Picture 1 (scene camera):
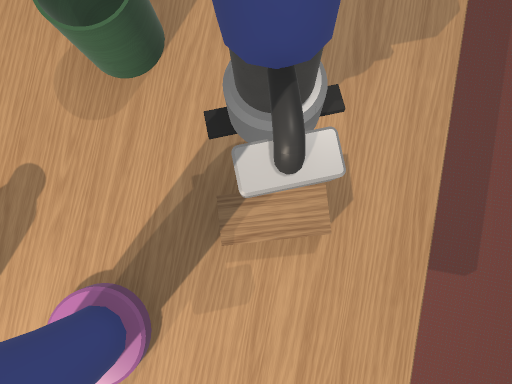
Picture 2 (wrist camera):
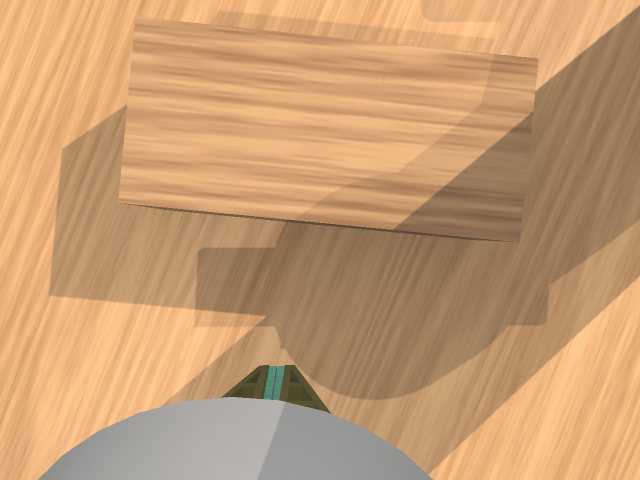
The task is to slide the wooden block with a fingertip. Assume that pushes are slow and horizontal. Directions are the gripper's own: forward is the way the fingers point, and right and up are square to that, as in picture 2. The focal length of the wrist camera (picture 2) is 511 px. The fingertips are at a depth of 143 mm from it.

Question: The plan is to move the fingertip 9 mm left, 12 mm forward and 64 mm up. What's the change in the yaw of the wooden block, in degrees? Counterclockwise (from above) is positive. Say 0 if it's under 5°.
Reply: -24

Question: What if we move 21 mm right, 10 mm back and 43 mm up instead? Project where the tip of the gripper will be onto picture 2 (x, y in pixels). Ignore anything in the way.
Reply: (356, 228)

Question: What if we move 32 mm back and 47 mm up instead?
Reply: (263, 226)
